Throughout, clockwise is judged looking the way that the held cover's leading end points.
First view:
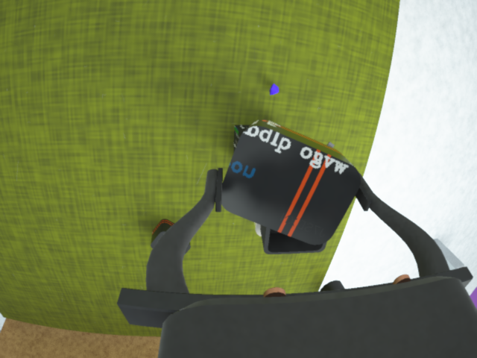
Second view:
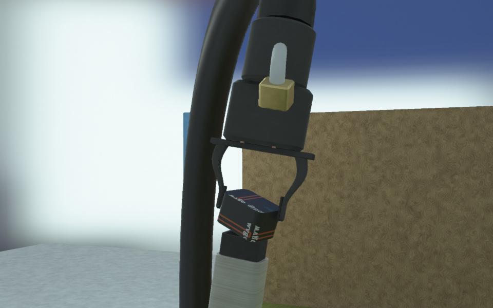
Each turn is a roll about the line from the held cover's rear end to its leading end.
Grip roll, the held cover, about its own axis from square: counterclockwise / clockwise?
Clockwise

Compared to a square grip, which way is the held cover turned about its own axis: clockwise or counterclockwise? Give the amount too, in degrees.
Clockwise, 19.0°
